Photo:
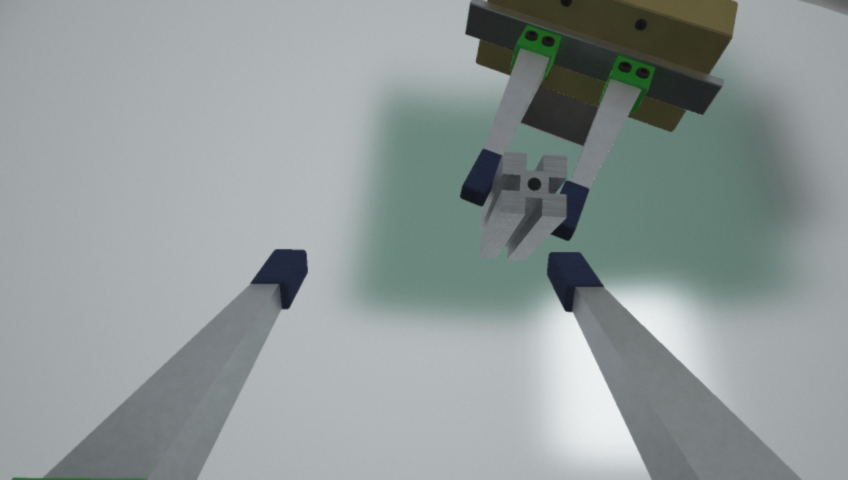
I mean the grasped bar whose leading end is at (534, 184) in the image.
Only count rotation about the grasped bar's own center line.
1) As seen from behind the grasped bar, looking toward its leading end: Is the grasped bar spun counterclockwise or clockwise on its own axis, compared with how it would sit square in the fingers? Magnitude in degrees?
Clockwise, 20 degrees
